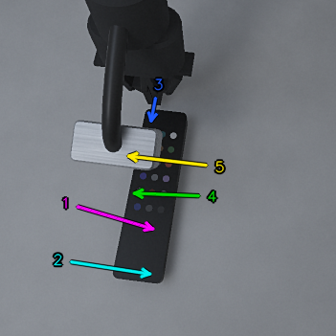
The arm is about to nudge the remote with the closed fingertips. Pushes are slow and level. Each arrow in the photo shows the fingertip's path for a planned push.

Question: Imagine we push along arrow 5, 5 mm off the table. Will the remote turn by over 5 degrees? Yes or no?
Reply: Yes
